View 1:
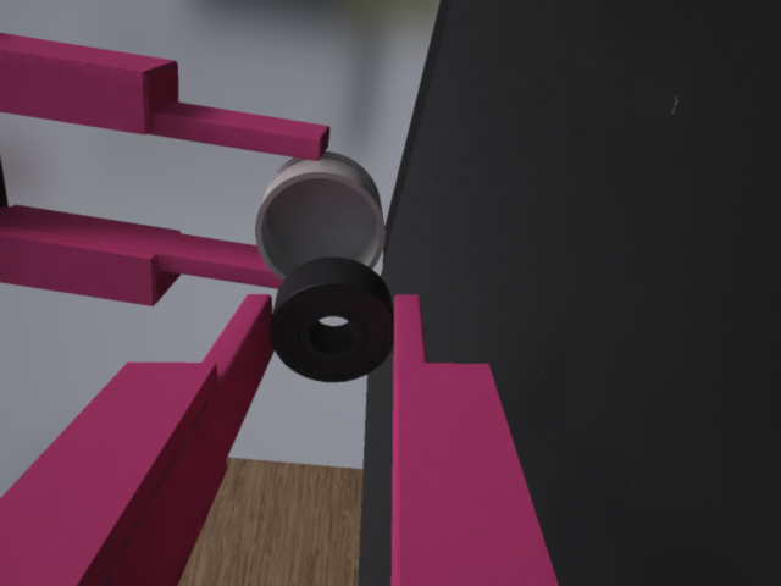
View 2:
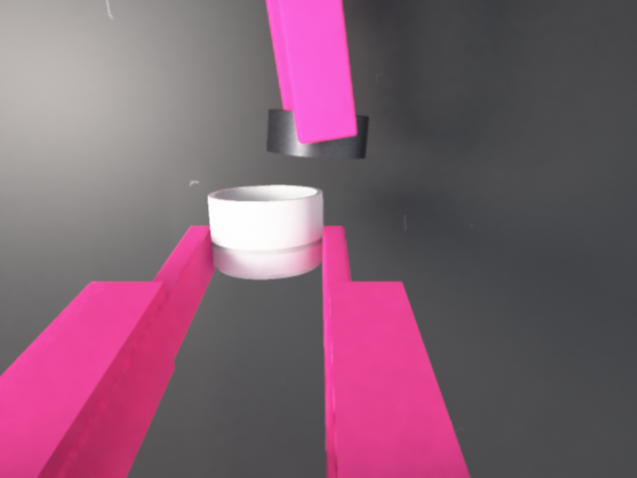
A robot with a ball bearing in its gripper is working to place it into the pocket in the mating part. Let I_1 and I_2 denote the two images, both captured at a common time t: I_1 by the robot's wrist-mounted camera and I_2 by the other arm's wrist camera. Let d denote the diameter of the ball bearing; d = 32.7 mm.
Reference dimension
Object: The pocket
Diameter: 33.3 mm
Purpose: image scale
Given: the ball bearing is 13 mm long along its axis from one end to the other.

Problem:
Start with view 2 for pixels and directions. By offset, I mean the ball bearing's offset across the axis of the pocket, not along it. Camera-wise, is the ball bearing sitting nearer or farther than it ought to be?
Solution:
farther

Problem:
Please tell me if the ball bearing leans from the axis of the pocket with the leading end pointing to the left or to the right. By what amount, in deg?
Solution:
left, 6 degrees

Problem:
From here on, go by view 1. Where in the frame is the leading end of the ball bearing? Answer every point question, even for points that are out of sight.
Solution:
x=334, y=307

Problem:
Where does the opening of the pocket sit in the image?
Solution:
x=320, y=235

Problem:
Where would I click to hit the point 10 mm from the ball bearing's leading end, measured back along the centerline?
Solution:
x=333, y=328

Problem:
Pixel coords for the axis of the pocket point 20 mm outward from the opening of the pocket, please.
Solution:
x=318, y=264

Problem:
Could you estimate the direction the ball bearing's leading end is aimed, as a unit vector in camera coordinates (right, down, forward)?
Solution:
[-0.06, -0.54, 0.84]

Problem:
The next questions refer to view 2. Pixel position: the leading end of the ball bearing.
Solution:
x=316, y=153

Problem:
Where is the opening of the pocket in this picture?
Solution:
x=265, y=192

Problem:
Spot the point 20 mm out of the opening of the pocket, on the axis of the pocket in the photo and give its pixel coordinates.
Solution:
x=262, y=129

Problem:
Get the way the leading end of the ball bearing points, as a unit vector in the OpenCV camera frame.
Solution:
[-0.07, 0.97, 0.23]

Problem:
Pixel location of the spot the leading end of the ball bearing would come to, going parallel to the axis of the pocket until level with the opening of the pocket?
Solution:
x=316, y=189

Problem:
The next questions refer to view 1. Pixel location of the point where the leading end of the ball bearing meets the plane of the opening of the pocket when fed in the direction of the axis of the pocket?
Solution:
x=334, y=288
